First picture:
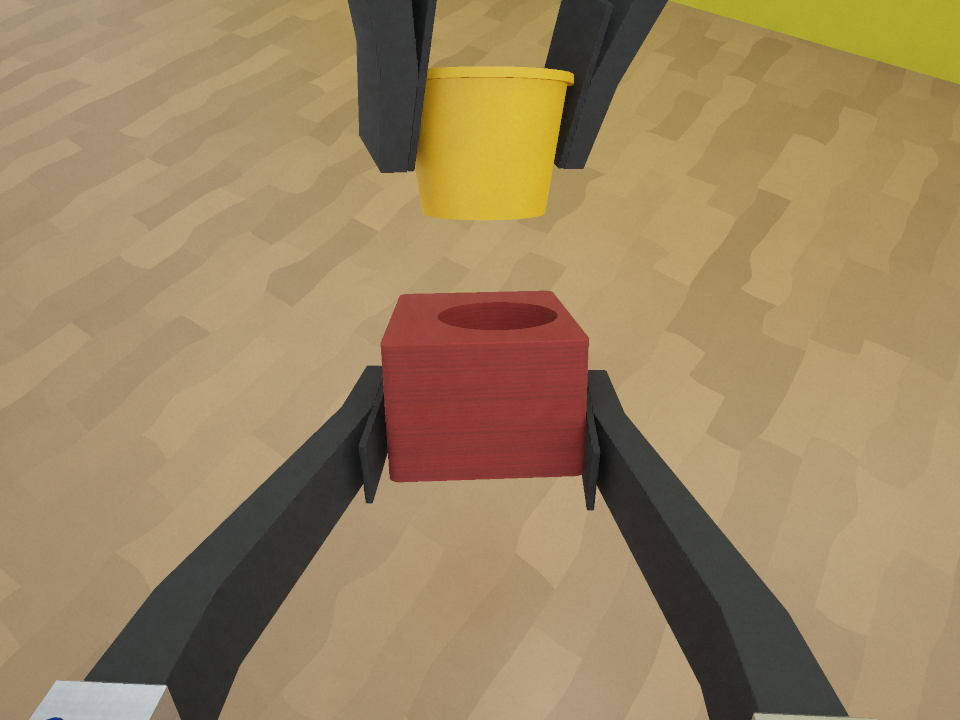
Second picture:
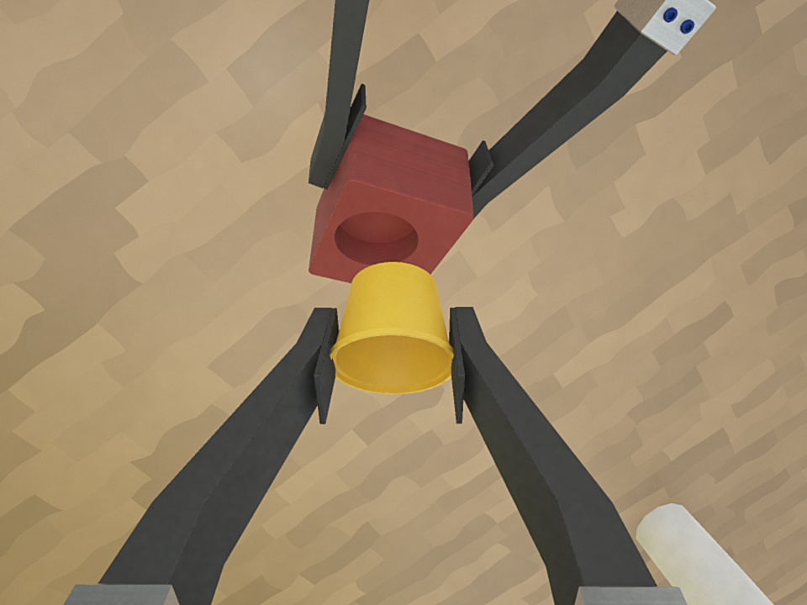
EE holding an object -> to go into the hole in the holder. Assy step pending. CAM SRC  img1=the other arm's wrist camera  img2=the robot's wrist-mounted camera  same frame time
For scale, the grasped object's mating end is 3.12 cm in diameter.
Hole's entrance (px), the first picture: (497, 314)
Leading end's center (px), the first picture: (483, 212)
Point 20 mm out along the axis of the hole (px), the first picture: (497, 244)
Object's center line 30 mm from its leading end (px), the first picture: (483, 85)
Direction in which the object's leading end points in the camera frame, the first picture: [0.00, 0.94, 0.34]
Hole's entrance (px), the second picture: (376, 240)
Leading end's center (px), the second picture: (393, 289)
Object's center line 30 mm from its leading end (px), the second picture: (392, 361)
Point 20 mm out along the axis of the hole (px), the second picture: (374, 280)
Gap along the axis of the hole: 0.0295 m
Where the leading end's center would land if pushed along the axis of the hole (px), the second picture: (395, 227)
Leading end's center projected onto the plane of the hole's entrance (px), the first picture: (485, 324)
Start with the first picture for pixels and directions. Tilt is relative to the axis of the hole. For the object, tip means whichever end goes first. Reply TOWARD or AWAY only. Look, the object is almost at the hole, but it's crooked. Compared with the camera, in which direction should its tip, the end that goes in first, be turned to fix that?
TOWARD
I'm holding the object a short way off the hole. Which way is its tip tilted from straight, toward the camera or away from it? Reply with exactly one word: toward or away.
away
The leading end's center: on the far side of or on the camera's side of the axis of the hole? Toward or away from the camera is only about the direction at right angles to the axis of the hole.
Camera's side
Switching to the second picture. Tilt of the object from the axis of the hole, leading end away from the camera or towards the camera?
Away
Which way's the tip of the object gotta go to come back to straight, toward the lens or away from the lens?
Toward
